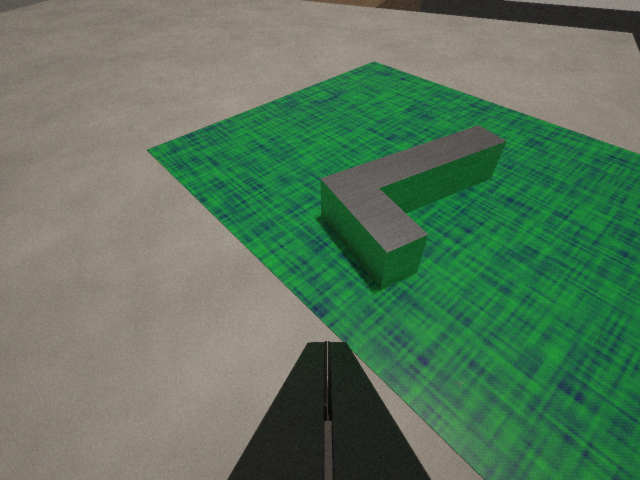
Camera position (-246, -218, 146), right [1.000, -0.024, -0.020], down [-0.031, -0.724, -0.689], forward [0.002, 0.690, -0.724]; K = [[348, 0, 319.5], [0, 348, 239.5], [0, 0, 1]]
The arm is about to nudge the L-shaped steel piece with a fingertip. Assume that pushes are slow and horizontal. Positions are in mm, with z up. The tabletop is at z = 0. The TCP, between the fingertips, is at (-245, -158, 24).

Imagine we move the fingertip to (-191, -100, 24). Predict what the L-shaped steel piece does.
It slides along with almost no turn.

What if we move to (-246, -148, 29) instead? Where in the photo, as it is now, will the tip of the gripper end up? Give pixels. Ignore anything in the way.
(323, 316)

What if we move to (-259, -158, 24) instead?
(287, 348)

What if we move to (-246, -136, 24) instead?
(322, 299)

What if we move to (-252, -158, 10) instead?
(308, 363)
